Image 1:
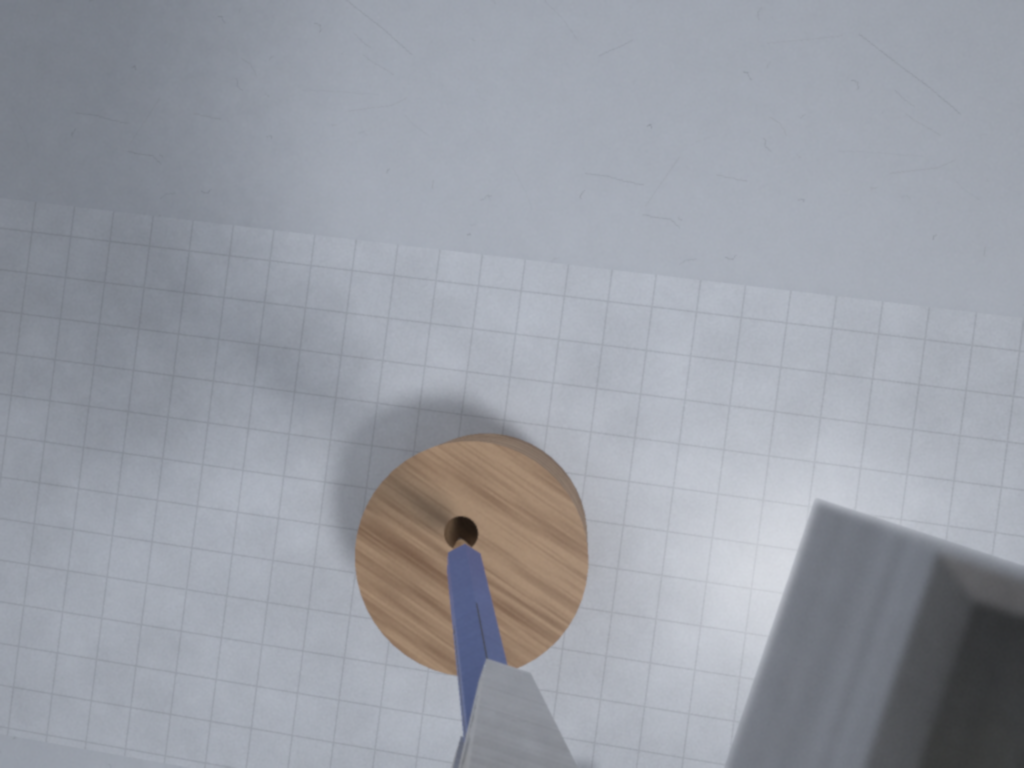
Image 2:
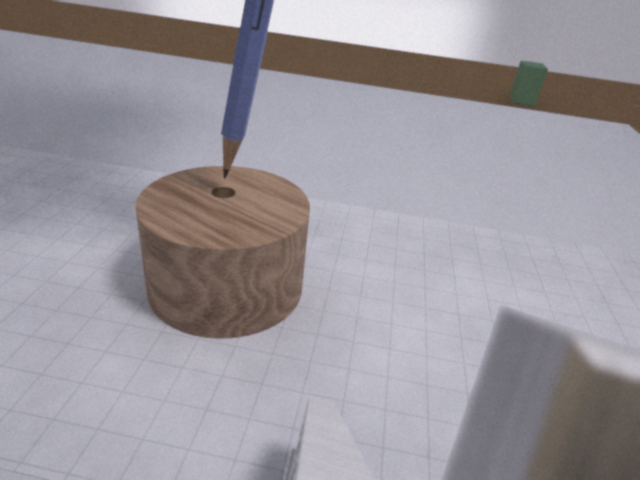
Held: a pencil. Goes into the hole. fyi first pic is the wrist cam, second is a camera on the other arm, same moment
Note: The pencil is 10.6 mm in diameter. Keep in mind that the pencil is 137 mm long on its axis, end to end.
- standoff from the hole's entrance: 7.8 mm
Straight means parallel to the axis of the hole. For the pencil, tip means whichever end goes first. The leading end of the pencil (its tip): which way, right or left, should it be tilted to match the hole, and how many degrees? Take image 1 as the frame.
Right, 11°
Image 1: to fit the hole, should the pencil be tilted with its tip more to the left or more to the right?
right
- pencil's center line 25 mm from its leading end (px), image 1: [464, 565]
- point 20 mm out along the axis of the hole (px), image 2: [222, 151]
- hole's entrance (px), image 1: [461, 533]
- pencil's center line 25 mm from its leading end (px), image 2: [234, 128]
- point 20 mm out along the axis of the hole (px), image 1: [451, 545]
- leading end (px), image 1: [459, 539]
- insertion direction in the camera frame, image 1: [0.09, 0.01, 1.00]
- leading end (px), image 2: [224, 177]
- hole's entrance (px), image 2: [223, 192]
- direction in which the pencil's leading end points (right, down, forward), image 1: [-0.11, -0.10, 0.99]
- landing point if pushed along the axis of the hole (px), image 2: [224, 193]
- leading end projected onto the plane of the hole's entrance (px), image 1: [463, 535]
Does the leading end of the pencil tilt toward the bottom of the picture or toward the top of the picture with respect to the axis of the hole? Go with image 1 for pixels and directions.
up
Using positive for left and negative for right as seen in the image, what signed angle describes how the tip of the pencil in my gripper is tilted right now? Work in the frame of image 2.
10°
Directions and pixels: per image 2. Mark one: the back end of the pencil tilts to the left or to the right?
right
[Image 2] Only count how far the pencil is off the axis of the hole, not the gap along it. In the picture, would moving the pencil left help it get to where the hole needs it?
Yes
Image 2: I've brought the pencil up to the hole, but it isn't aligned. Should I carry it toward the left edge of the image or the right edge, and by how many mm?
The left edge, 0.7 mm
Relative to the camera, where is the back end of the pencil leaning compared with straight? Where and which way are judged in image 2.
Toward the camera
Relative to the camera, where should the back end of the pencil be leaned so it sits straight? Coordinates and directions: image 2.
Away from the camera
